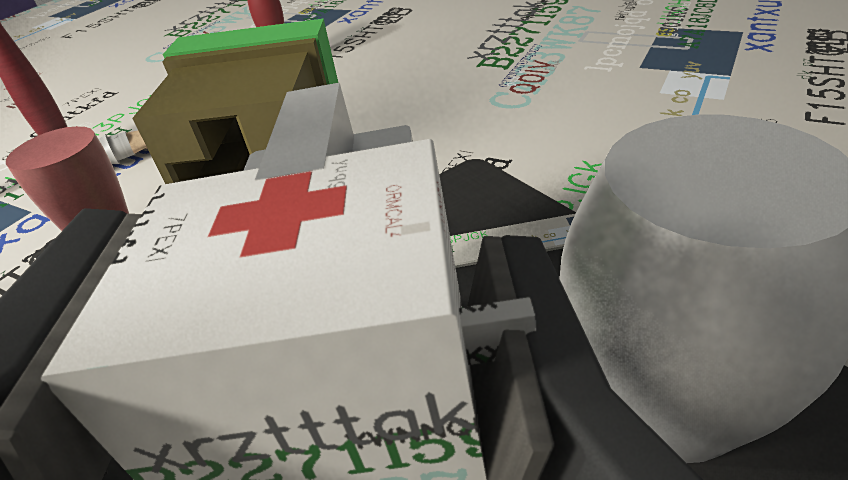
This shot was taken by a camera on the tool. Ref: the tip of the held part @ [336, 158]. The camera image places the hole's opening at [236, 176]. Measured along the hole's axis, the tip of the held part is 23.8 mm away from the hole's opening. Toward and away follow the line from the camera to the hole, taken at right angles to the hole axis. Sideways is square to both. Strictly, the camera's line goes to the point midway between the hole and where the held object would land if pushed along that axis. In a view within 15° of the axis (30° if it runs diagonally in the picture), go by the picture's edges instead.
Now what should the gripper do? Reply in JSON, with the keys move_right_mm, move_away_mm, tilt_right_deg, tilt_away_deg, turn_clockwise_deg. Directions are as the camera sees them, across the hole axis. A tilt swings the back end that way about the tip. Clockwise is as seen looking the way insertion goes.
{"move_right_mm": -16.9, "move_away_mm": 29.1, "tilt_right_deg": -1, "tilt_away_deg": 3, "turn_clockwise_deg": 2}
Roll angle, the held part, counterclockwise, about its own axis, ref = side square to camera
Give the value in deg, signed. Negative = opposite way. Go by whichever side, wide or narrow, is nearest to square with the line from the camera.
23
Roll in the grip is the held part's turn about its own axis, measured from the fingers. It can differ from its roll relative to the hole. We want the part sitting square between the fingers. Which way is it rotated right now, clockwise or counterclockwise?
Right now it's rotated counterclockwise, by 16°.
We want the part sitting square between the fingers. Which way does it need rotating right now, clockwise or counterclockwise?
It needs rotating clockwise, by 16°.
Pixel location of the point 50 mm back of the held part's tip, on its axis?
[299, 395]
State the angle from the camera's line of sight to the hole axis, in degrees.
37°
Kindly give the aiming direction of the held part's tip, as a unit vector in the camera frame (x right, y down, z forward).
[-0.05, -0.61, 0.79]
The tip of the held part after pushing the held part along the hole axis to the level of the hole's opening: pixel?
[349, 97]
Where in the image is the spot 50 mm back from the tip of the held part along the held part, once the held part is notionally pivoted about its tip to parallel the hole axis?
[283, 407]
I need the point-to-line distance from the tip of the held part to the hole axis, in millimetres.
33.6 mm
